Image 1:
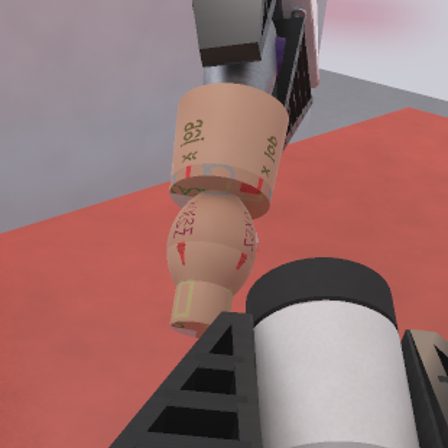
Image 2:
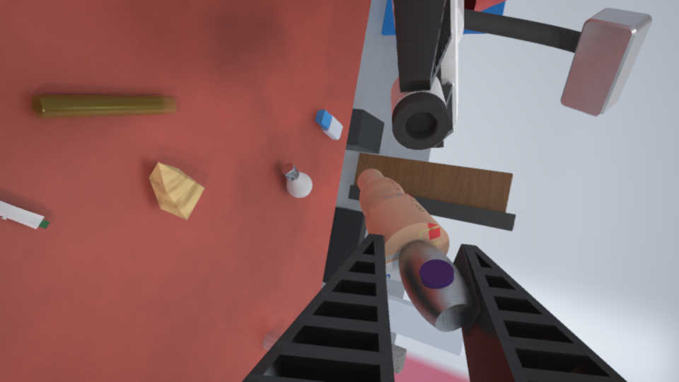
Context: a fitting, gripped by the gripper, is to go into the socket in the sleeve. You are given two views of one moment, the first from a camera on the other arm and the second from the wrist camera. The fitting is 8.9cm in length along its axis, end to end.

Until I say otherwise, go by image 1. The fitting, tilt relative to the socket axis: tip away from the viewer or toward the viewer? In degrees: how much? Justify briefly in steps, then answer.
Tip at (198, 330)
50 mm back along its center line: (228, 141)
If it were straight, that would be at (203, 178)
The difference has a component of 44.9 px toward the viewer
At about 2.86 px/mm, that's 44.9 / 2.86 = 15.7 mm
Its back end leans asin(15.7 / 50) = 18° that way, so its tip points away from the viewer
=> 18 deg away
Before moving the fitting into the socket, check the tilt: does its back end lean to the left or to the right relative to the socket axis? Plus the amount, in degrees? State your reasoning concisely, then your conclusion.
Tip at (198, 330)
50 mm back along its center line: (228, 141)
If it were straight, that would be at (203, 178)
The difference has a component of 28.2 px to the right
At about 3.83 px/mm, that's 28.2 / 3.83 = 7.4 mm
Its back end leans asin(7.4 / 50) = 9° that way, so its tip points to the left
=> 9 deg right
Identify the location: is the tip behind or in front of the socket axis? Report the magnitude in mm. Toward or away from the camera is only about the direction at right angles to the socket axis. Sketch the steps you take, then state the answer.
Image 1: tip at (198, 330), socket at (317, 302)
Image 2: tip at (369, 179), socket at (420, 126)
Let g be the gap along the axis, d the offset away from image 1's camera, and s the offset to the right in image 1
s ≈ -24.6 mm
In image 1 it looks -4.3 mm out along the axis: 0.8 g - 0.6 d - 0.06 s = -4.3
In image 2 it looks -28.9 mm across the axis (right is positive): -0.97 d + 0.24 s = -28.9
Solving: g = 10.6 mm, d = 23.7 mm
=> 23.7 mm behind
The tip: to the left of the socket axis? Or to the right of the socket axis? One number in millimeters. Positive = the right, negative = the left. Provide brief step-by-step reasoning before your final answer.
Tip at (198, 330), socket at (317, 302)
Gap along the axis ≈ 10.7 mm
Pushed straight in, it lands at (196, 371)
Its miss has a component of 121.8 px to the left
Scale that way ≈ 4.95 px/mm
Offset = 121.8 / 4.95 = 24.6 mm
=> -24.6
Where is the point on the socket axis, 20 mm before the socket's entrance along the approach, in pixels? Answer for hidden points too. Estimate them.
(310, 226)
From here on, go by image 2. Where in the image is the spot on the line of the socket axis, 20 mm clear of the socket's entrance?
(424, 150)
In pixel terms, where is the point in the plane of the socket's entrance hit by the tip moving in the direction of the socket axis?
(370, 166)
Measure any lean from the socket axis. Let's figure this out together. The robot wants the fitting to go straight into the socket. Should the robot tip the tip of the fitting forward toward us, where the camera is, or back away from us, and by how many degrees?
Forward toward us, 7 degrees.
